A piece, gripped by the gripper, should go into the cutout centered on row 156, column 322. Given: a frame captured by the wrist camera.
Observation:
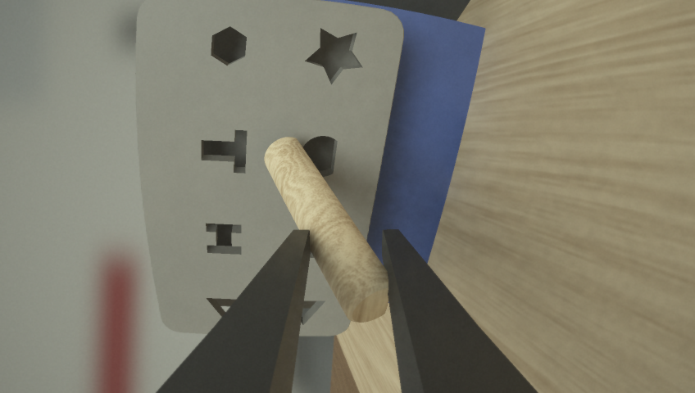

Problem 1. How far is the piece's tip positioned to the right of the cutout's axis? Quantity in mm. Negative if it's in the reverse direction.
-15.4

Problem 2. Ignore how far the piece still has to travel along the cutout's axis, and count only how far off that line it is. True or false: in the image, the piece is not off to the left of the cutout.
False

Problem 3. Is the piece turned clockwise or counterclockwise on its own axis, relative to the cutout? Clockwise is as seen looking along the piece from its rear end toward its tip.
Counterclockwise

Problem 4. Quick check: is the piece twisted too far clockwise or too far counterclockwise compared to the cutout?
counterclockwise

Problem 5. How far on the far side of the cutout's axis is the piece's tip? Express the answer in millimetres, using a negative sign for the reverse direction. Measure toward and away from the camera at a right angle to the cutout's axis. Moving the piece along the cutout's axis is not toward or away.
-6.8

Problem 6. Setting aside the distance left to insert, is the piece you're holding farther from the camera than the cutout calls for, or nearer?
Nearer

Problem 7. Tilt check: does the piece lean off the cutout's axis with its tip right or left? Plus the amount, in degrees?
14 deg left

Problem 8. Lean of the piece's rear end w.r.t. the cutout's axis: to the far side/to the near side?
Far side

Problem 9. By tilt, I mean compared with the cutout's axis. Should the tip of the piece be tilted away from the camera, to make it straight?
Yes

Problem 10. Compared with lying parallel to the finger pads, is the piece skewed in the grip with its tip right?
No
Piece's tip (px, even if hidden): (284, 154)
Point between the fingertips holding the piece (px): (346, 240)
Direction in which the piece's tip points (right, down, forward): [-0.43, -0.61, 0.67]
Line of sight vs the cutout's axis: 22 deg
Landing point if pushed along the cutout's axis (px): (283, 149)
